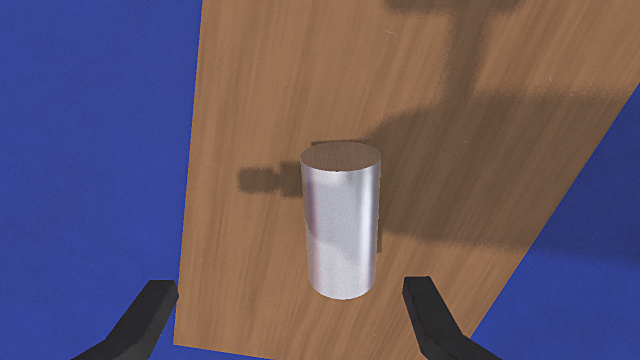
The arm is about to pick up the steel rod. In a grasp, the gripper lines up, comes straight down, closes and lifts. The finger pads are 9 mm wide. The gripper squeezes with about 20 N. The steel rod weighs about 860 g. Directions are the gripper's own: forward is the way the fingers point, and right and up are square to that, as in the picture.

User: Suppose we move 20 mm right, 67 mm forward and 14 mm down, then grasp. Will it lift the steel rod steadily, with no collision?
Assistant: Yes
